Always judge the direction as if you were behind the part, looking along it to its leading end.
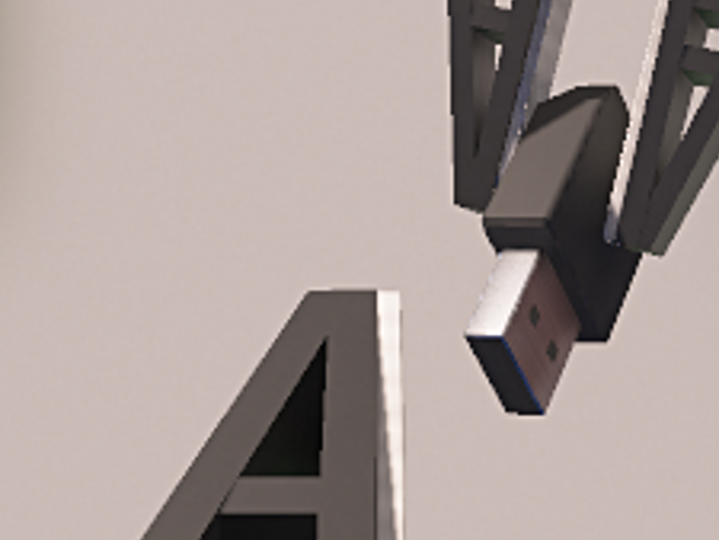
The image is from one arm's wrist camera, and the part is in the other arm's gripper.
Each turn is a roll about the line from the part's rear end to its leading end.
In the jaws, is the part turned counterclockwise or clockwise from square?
Clockwise
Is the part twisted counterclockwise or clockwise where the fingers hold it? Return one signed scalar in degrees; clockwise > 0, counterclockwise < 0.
19
